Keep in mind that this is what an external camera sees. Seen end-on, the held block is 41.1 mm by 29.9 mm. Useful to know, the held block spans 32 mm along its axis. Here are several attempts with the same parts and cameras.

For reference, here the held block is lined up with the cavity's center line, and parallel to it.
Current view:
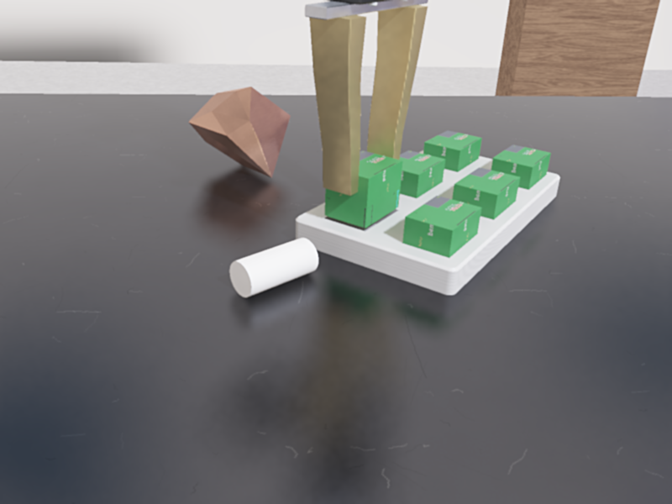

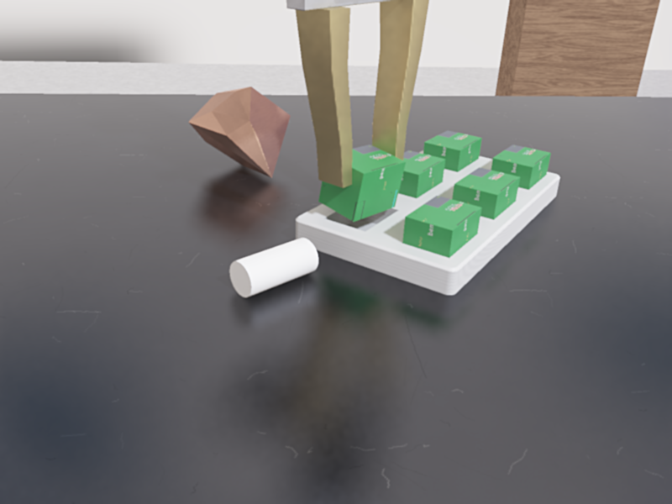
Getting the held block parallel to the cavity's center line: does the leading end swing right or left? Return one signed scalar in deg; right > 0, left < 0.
8
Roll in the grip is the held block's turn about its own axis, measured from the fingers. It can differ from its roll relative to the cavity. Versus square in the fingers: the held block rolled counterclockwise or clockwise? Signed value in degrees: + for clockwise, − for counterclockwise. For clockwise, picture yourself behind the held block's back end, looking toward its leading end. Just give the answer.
0
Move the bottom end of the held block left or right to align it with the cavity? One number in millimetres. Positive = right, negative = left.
3.4
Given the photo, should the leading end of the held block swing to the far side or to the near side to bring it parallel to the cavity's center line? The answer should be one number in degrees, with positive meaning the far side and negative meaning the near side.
-2
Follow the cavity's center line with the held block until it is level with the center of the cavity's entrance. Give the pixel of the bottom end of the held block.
(356, 212)
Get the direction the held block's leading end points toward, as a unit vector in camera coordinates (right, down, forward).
[-0.18, 0.86, 0.48]
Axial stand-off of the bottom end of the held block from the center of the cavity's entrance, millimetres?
5.7 mm

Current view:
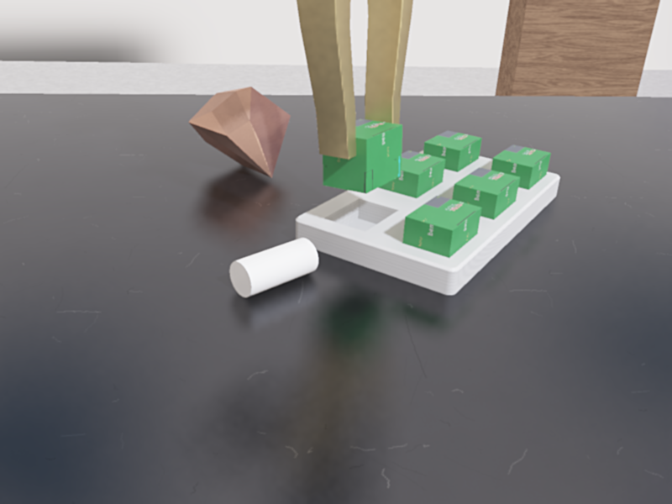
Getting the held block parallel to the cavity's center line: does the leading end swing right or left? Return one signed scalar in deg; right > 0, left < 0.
-3
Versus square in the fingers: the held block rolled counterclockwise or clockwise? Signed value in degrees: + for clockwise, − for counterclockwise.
0
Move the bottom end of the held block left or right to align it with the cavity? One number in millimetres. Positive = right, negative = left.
0.8
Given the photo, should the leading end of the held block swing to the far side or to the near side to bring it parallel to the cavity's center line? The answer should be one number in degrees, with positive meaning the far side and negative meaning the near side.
3
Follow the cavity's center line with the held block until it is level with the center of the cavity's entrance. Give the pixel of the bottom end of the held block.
(360, 220)
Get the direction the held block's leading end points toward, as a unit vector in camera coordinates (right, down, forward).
[0.01, 0.91, 0.41]
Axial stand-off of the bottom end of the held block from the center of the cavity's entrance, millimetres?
26.6 mm

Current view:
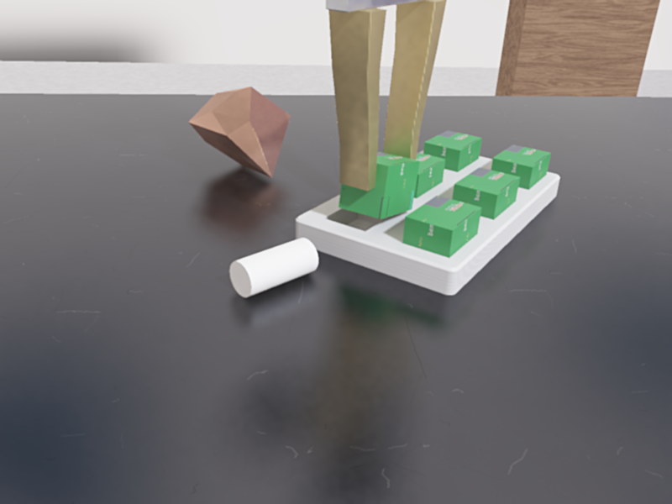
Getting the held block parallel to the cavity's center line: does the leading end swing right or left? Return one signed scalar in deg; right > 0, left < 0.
4
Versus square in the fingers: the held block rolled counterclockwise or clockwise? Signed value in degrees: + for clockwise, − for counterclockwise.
0
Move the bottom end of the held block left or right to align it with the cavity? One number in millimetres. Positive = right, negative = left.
-8.5
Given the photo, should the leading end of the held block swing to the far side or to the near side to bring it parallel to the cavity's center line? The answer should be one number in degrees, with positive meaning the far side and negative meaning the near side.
10
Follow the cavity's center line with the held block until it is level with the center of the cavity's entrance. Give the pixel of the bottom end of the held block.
(375, 218)
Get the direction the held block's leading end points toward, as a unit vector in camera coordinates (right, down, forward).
[-0.13, 0.95, 0.29]
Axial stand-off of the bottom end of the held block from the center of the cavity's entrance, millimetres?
6.7 mm

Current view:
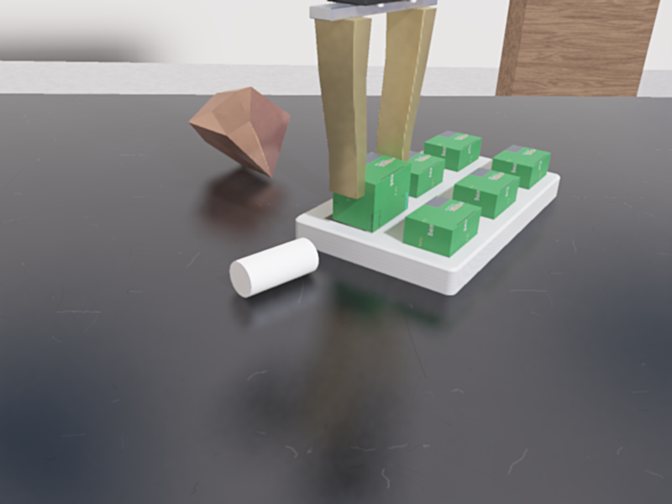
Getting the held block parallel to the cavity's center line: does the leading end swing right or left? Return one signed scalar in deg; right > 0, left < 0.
-1
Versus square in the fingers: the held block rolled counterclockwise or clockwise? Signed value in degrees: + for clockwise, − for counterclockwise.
0
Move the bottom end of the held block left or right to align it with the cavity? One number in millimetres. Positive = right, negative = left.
-5.5
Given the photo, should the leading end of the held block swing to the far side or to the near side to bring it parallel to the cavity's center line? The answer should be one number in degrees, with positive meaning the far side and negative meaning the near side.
-3
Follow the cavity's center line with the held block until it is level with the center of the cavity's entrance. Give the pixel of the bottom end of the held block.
(370, 216)
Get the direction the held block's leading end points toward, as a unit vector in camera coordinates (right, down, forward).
[-0.02, 0.87, 0.50]
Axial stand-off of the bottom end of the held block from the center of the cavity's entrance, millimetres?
1.9 mm

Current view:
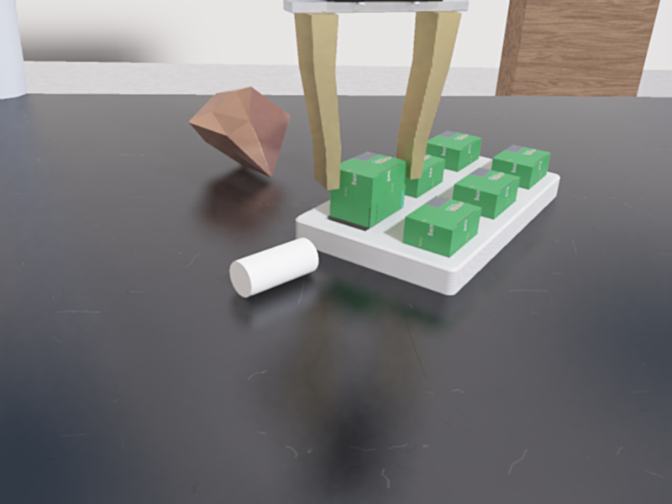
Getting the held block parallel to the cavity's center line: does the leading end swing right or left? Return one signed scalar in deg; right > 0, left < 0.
0
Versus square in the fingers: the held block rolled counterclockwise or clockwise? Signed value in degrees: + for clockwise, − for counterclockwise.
-31
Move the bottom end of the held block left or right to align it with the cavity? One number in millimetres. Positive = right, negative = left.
-3.2
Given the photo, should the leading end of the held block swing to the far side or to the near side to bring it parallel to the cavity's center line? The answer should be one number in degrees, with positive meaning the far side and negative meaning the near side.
1
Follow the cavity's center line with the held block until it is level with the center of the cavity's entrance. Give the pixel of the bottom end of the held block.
(367, 213)
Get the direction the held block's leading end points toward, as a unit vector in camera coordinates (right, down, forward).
[-0.04, 0.90, 0.44]
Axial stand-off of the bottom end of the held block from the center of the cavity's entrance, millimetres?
1.4 mm

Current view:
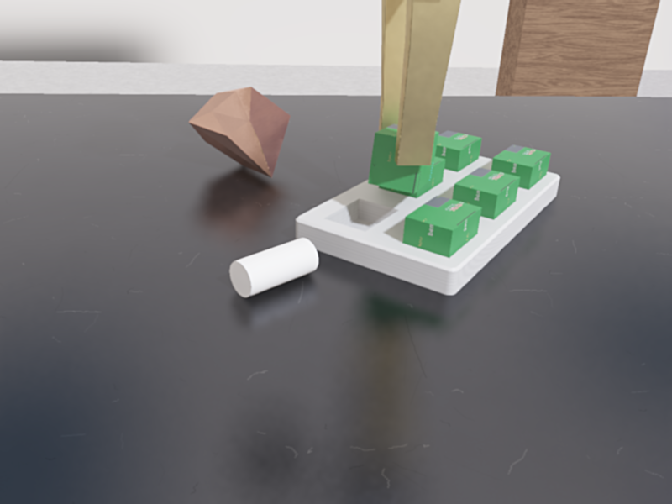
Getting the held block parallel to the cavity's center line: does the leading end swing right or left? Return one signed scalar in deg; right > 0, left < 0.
4
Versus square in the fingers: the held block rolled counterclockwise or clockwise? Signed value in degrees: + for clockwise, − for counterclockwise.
28
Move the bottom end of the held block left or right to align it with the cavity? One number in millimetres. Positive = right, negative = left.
-22.5
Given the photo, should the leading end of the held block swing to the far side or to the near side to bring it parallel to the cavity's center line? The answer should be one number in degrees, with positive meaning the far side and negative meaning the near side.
6
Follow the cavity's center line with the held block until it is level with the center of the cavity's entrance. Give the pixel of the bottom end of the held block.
(397, 210)
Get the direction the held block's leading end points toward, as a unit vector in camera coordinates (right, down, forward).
[-0.12, 0.93, 0.36]
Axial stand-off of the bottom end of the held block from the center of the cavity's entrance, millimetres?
19.9 mm
